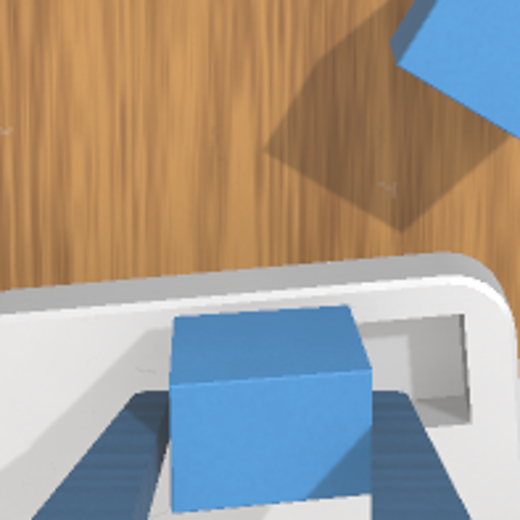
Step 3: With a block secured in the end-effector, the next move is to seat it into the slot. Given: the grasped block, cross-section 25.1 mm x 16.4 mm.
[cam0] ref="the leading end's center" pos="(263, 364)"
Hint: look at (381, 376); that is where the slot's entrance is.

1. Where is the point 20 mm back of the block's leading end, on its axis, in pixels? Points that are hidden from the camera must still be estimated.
(272, 435)
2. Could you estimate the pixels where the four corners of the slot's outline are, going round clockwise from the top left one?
(289, 329), (463, 313), (471, 423), (299, 439)
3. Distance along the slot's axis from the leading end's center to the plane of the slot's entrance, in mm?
3.2 mm
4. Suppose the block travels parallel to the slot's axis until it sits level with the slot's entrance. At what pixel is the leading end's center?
(264, 354)
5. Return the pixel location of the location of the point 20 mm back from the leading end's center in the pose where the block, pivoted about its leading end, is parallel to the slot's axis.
(250, 439)
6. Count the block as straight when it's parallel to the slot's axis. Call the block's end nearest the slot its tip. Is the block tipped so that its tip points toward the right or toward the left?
Its tip points toward the left.
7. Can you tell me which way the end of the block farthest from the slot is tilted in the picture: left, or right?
Right
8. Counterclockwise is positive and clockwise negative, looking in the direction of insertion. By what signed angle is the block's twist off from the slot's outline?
-4°
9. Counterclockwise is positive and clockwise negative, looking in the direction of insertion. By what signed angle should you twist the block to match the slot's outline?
+4°
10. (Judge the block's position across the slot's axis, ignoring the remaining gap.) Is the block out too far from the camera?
No
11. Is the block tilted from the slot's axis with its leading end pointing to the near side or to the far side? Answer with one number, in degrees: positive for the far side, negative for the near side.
1
